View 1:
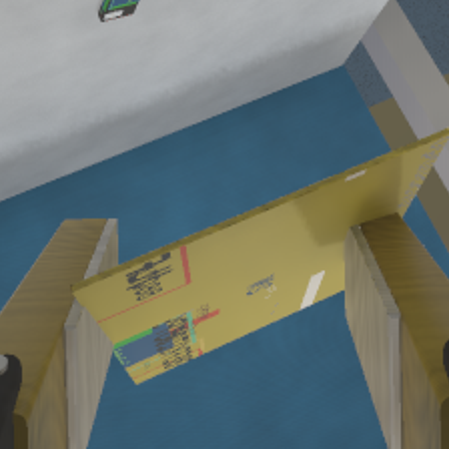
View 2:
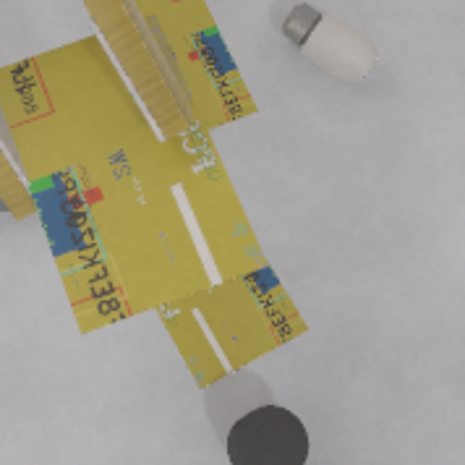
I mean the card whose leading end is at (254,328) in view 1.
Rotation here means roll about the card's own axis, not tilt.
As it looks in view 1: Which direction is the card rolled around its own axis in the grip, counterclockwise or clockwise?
Counterclockwise

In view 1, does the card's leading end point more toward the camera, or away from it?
Away
